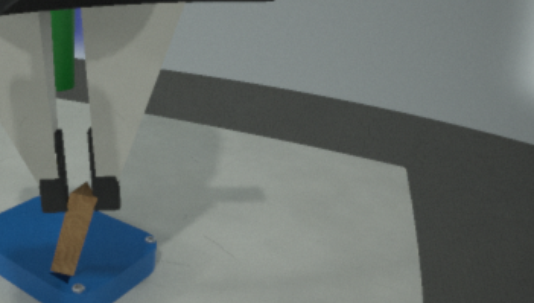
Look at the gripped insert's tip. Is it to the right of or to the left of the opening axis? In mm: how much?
left, 0.1 mm
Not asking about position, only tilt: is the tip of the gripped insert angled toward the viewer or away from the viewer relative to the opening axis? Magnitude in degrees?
away, 15°
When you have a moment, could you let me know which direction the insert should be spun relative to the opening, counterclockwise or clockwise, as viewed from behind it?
Clockwise
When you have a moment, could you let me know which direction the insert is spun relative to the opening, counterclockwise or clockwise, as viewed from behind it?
Counterclockwise
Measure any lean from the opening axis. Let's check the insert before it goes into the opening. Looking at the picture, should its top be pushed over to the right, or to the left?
Left
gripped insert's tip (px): (62, 268)
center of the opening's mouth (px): (63, 274)
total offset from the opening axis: 0.1 mm
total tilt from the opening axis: 19°
